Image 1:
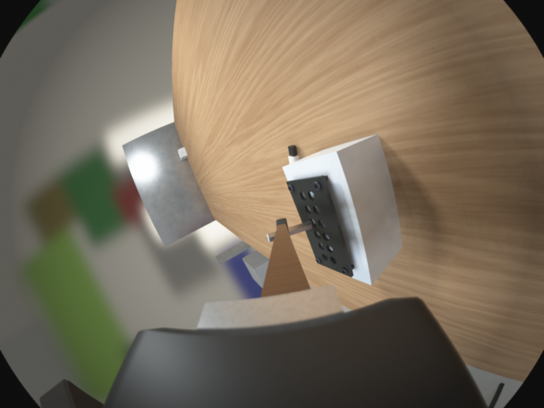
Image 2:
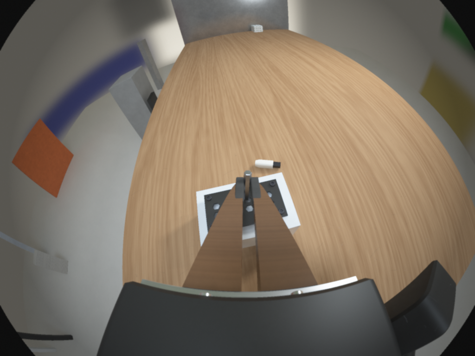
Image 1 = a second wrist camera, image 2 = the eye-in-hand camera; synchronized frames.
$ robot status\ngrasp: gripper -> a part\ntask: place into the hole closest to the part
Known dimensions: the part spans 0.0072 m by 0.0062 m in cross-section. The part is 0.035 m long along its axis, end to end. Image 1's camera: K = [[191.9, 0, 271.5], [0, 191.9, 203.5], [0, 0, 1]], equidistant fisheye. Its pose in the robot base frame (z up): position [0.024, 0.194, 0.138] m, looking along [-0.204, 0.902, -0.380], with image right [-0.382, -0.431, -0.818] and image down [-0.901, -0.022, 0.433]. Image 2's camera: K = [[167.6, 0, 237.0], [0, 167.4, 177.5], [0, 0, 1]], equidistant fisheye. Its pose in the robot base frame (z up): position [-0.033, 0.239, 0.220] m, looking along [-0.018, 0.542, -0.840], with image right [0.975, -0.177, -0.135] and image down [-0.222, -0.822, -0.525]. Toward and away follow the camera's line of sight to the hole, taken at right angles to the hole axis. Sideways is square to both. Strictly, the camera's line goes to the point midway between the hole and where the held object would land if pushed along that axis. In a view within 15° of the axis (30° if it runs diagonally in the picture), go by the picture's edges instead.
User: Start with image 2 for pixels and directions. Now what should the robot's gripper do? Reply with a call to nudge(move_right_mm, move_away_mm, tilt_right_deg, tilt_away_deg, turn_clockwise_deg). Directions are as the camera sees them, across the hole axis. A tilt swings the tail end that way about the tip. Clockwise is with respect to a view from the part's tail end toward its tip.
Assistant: nudge(0.7, -0.6, -9, -13, -11)
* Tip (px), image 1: [310, 224]
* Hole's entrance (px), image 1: [312, 222]
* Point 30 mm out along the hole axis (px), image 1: [282, 242]
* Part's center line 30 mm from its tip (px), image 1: [274, 236]
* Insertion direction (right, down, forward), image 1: [0.82, -0.43, 0.38]
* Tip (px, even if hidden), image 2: [246, 198]
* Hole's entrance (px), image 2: [247, 199]
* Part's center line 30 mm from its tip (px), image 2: [247, 176]
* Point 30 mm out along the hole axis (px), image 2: [244, 185]
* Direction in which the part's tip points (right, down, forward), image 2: [0.01, 0.72, 0.69]
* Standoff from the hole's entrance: 0.2 cm
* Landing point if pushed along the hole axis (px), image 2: [246, 198]
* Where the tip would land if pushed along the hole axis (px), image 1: [312, 223]

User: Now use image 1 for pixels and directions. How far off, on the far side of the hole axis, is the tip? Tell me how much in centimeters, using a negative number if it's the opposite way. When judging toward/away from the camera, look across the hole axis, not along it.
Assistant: +0.1
